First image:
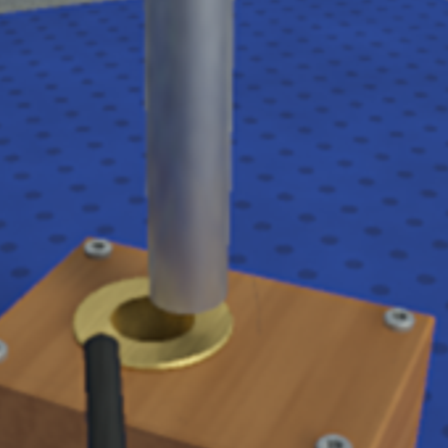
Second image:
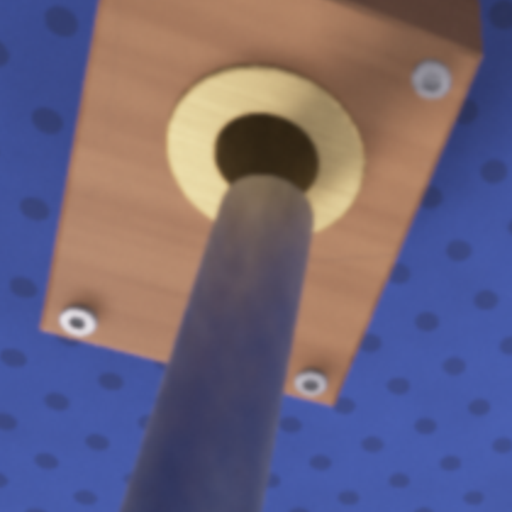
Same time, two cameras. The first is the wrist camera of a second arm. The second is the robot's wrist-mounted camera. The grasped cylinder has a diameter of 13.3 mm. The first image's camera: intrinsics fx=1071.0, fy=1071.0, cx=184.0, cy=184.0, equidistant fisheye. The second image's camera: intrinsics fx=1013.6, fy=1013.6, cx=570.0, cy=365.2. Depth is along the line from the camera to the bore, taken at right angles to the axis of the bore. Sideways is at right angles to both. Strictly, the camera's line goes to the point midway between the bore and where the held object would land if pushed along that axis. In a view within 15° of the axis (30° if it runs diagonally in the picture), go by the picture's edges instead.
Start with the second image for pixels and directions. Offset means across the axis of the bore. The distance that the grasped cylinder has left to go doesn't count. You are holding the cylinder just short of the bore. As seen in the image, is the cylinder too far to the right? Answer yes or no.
Yes
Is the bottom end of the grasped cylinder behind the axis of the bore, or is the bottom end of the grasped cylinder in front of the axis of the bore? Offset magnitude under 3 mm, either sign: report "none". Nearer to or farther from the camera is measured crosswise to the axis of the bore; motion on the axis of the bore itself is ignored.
Behind
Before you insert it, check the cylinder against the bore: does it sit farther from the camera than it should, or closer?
Farther
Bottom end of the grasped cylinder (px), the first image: (187, 292)
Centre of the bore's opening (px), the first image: (152, 318)
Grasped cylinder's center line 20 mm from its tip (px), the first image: (188, 186)
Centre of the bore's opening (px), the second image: (266, 159)
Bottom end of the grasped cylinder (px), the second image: (267, 216)
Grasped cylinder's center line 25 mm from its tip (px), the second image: (240, 323)
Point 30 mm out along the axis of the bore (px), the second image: (233, 280)
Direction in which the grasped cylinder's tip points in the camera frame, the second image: [-0.09, -0.64, 0.76]
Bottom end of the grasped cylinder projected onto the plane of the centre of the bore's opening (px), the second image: (272, 196)
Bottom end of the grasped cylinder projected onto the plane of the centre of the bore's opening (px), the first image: (187, 319)
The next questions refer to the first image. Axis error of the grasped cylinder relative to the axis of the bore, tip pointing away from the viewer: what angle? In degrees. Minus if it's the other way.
0
